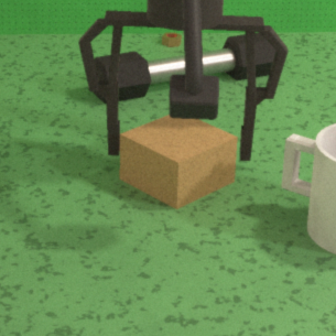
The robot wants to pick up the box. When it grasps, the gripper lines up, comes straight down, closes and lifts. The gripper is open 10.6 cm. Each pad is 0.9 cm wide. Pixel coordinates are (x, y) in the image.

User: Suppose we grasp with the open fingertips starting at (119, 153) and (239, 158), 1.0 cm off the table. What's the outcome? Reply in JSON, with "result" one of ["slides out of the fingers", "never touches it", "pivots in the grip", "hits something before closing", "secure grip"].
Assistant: {"result": "slides out of the fingers"}
